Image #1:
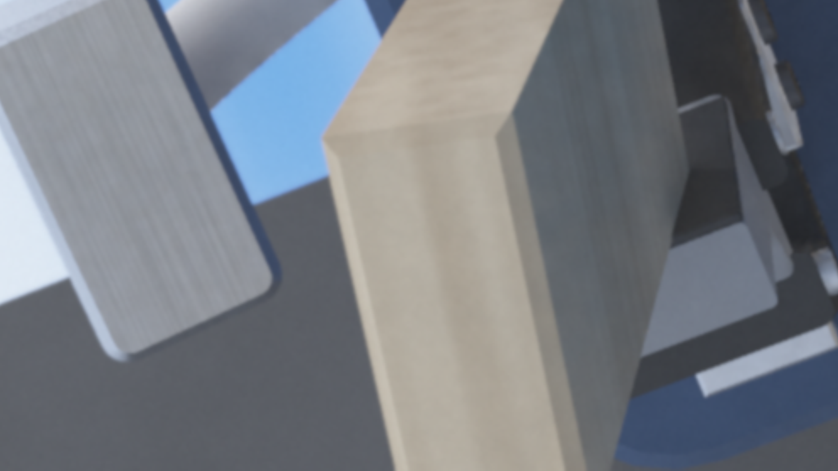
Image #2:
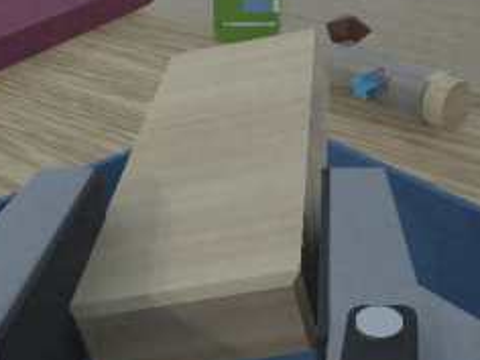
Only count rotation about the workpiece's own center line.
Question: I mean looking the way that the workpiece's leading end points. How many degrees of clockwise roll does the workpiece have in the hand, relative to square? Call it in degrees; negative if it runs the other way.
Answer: -12
